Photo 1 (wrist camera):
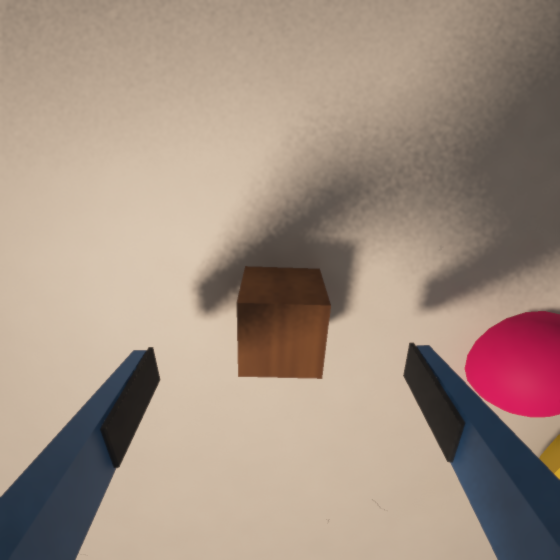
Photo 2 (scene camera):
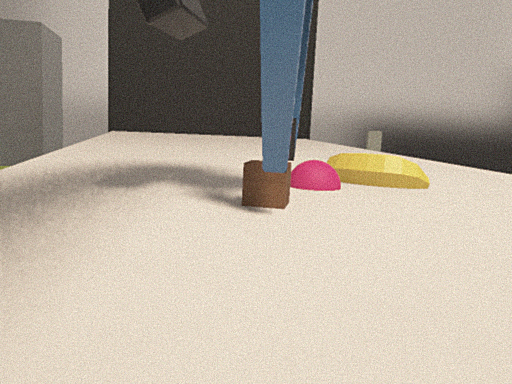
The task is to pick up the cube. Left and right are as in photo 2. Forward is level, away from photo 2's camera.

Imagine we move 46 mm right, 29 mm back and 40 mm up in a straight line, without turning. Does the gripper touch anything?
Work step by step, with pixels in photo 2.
Path of the gripper's tip: (280, 165) to (373, 101)
Height above the table: 25 mm to 64 mm
Nothing is in the way.
Answer: No.
